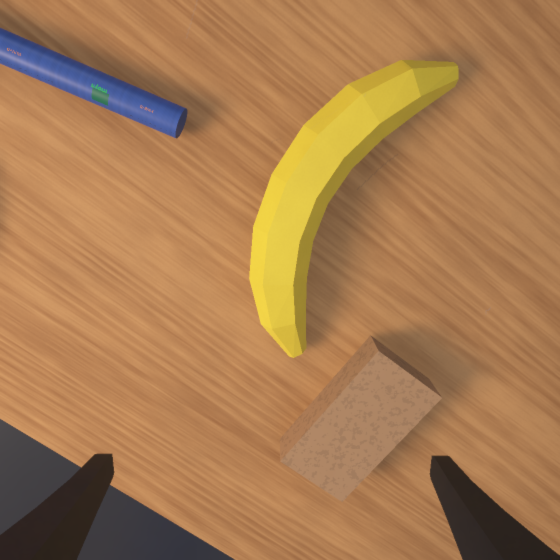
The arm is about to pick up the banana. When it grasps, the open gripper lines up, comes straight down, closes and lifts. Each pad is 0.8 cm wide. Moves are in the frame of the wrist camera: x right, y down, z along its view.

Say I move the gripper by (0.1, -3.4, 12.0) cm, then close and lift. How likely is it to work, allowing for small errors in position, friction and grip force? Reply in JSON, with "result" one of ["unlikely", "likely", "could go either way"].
{"result": "could go either way"}

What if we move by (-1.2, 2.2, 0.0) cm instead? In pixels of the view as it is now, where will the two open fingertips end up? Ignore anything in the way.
(72, 539) and (389, 540)

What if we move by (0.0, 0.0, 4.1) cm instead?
(154, 418) and (393, 419)

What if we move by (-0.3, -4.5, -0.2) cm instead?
(101, 305) and (424, 307)

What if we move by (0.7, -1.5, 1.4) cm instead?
(151, 396) and (436, 398)

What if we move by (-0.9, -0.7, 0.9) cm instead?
(94, 427) and (390, 429)

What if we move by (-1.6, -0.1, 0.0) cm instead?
(56, 459) and (374, 461)

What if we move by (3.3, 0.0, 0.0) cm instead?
(229, 463) and (546, 464)
